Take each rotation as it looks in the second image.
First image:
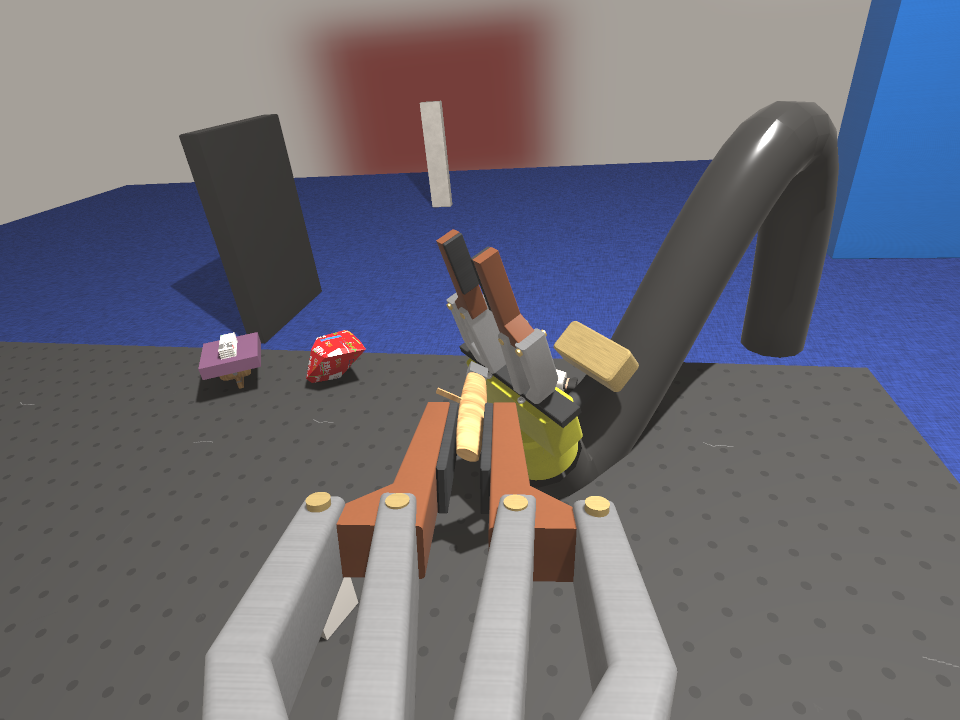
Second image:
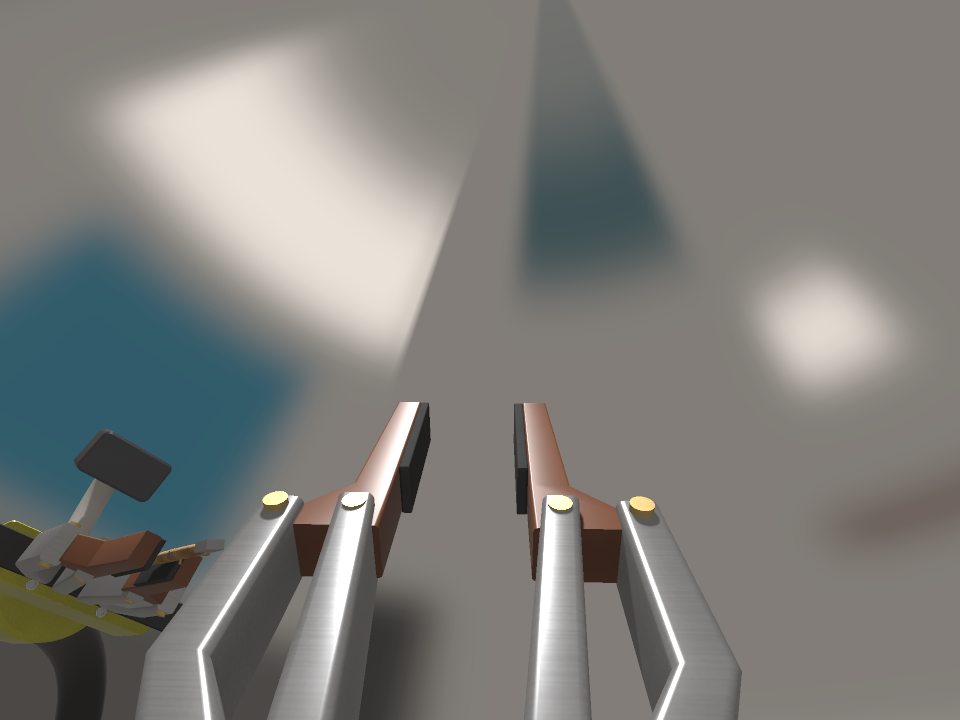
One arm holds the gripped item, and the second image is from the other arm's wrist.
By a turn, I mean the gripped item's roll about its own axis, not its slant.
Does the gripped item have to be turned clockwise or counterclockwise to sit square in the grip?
Clockwise
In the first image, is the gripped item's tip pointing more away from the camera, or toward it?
Away
